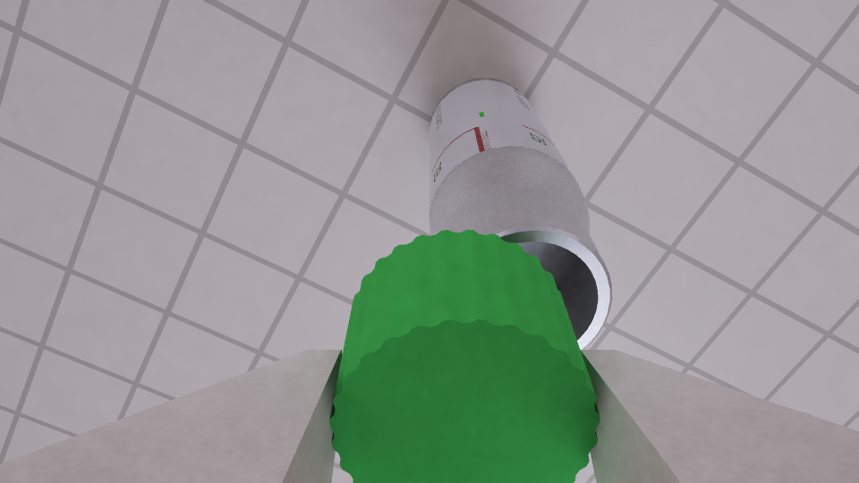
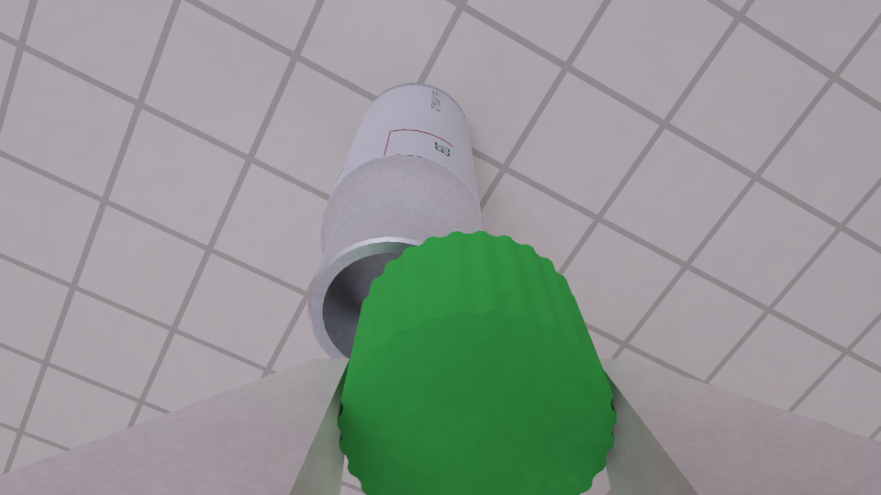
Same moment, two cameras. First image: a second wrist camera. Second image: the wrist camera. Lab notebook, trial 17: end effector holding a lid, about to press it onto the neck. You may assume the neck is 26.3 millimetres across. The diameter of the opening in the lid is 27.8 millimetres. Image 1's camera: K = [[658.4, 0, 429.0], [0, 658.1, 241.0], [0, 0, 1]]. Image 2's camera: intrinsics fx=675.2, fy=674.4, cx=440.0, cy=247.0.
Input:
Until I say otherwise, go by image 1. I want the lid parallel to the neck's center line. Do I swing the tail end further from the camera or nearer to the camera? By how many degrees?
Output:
2 degrees nearer
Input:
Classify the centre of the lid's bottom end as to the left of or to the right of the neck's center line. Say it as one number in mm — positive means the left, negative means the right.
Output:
12
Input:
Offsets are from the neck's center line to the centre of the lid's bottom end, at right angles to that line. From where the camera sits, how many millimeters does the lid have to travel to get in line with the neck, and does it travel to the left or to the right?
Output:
12 mm, to the right
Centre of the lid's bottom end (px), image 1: [457, 325]
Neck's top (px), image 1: [529, 303]
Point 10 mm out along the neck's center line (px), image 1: [539, 338]
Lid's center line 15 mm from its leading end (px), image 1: [461, 390]
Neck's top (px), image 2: [392, 315]
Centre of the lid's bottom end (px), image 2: [468, 332]
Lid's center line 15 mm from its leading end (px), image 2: [473, 393]
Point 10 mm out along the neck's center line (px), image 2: [387, 352]
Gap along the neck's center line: 6 mm
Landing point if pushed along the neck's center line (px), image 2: [467, 312]
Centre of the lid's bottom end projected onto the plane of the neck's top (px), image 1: [456, 306]
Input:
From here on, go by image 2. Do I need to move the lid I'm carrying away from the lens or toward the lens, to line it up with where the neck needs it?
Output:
I need to move it away from the lens.
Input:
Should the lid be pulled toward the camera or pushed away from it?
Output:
pushed
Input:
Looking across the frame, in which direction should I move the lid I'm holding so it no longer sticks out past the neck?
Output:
To the left.
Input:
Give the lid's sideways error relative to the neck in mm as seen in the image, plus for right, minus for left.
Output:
+12 mm
